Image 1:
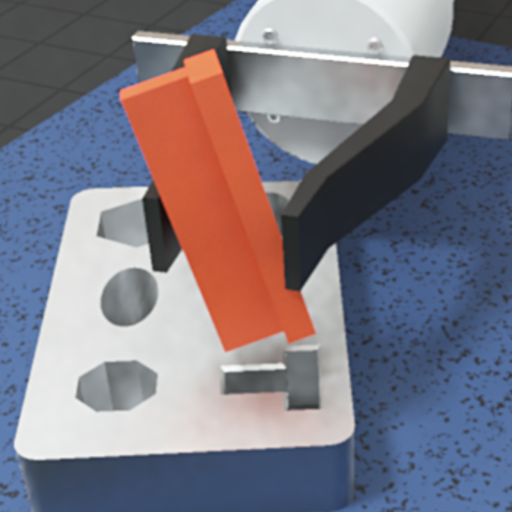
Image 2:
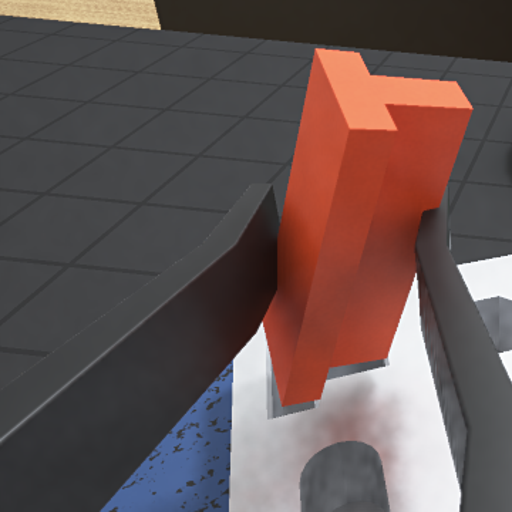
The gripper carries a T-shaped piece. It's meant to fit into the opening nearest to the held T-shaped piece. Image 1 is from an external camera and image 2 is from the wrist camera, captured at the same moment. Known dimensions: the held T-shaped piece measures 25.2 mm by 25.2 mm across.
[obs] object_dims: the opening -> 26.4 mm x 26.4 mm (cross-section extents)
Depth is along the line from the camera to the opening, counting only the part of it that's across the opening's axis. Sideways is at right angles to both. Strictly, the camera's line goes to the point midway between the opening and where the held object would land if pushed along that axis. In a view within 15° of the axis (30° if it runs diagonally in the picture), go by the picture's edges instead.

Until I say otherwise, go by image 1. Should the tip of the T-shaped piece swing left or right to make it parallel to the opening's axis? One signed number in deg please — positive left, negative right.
16
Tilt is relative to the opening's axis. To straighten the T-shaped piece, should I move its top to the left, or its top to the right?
Top to the right
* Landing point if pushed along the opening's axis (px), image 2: (334, 383)
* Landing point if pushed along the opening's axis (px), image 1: (268, 360)
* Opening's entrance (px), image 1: (271, 378)
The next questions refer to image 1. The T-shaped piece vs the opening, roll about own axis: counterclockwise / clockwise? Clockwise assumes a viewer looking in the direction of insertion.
Counterclockwise
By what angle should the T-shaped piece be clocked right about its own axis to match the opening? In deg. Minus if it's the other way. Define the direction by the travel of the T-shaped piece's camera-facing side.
-8
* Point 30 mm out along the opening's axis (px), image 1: (265, 288)
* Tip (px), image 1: (266, 329)
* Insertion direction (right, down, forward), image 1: [0.01, 0.77, 0.64]
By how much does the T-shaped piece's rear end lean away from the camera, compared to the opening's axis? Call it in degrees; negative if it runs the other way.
10
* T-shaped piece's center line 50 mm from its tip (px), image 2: (374, 188)
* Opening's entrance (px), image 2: (328, 361)
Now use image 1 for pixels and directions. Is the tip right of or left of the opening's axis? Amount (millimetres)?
Left, 0.6 mm
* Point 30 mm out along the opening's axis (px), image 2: (311, 266)
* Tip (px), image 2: (328, 351)
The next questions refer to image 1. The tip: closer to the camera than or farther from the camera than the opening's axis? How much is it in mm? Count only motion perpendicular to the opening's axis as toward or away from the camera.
Farther, 8.1 mm
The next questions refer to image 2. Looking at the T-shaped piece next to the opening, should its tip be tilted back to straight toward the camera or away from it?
Its tip should be tilted back toward the camera.
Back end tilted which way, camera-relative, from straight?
Toward the camera.
